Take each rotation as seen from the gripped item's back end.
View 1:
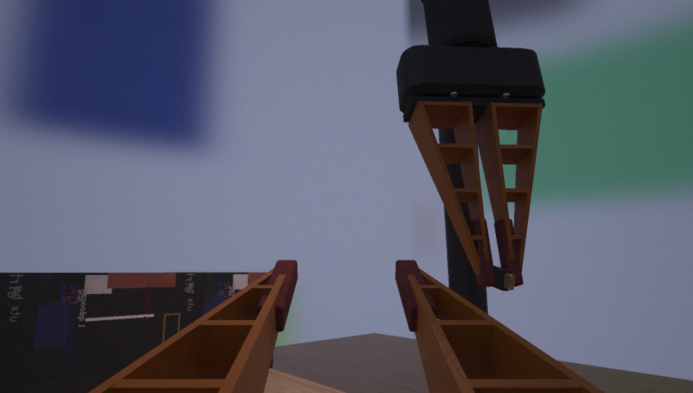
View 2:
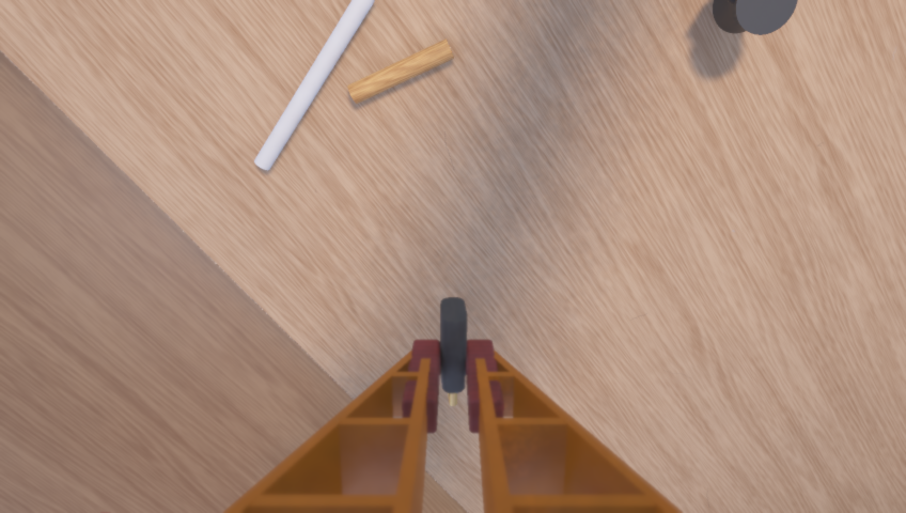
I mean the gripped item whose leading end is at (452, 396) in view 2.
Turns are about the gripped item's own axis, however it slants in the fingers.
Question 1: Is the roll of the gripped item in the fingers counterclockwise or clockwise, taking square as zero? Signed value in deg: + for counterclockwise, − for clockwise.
6
